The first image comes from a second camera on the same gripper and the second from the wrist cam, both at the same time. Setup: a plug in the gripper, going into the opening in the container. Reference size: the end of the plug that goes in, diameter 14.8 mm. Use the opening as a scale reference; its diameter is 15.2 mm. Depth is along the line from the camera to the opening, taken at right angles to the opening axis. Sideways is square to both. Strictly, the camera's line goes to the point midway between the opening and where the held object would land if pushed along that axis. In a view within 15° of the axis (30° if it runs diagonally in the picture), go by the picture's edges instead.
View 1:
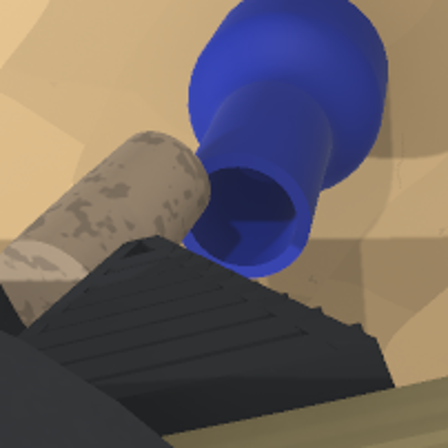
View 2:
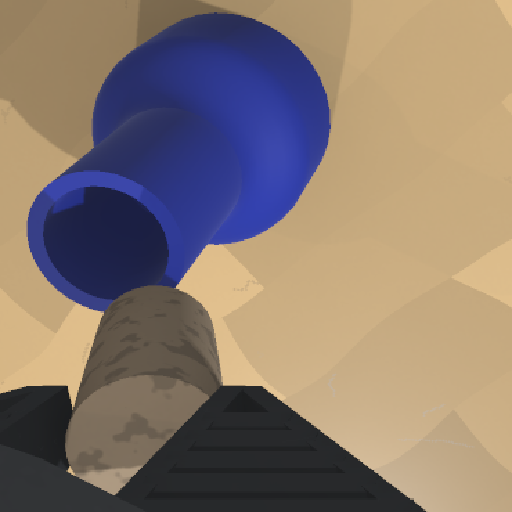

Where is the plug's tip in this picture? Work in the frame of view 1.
(164, 177)
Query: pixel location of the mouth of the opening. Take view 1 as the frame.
(241, 217)
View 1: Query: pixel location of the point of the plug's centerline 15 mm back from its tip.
(104, 242)
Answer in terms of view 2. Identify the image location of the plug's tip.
(157, 336)
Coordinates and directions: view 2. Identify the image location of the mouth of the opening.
(106, 244)
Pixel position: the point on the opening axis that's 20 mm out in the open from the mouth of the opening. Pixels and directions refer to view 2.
(36, 318)
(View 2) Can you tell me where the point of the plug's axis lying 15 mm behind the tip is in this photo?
(152, 392)
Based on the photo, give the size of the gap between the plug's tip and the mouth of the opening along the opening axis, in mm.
5
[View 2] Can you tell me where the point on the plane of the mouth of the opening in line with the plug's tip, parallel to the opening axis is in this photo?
(168, 319)
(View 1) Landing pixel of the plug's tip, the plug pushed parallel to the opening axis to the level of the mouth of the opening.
(172, 162)
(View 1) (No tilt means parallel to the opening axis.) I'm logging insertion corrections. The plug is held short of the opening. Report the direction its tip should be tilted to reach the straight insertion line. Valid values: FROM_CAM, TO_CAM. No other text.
FROM_CAM
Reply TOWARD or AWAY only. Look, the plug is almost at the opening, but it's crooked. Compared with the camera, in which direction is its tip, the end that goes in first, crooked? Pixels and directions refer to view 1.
TOWARD
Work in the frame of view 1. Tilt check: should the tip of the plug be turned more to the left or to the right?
left
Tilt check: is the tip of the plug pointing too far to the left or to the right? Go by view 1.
right
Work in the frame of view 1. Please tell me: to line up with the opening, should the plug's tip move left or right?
Right
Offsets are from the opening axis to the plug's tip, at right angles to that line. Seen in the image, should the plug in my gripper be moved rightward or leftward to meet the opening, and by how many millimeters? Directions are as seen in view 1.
Rightward, 12 mm
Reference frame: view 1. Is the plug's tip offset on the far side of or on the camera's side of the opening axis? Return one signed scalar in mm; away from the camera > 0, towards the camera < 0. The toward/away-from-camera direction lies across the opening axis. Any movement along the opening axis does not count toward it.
-3
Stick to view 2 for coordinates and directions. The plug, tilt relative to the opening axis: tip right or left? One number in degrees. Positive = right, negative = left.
-11
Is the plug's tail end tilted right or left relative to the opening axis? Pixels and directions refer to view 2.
Right
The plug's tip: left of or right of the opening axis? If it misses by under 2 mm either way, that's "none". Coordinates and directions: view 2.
Right
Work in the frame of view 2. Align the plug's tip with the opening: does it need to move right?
No
